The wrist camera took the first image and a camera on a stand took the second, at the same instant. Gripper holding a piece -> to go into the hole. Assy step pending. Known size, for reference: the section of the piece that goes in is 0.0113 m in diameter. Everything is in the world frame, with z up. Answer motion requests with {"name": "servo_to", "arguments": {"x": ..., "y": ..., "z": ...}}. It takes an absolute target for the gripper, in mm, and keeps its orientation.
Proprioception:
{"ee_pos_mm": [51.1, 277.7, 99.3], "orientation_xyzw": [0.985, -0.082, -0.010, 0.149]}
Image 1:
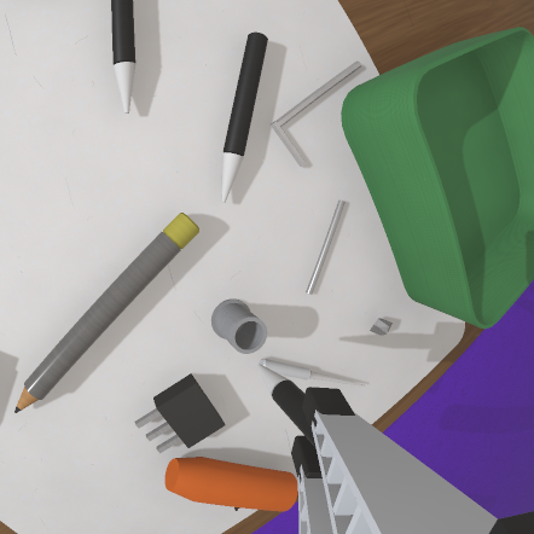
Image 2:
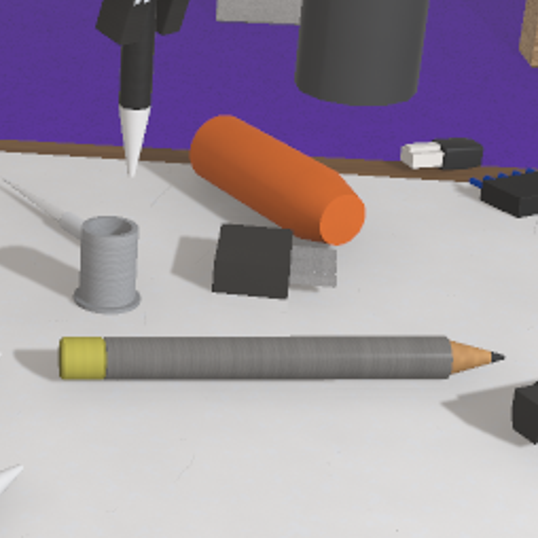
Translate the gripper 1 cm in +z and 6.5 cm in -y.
{"name": "servo_to", "arguments": {"x": 51.1, "y": 212.7, "z": 109.3}}
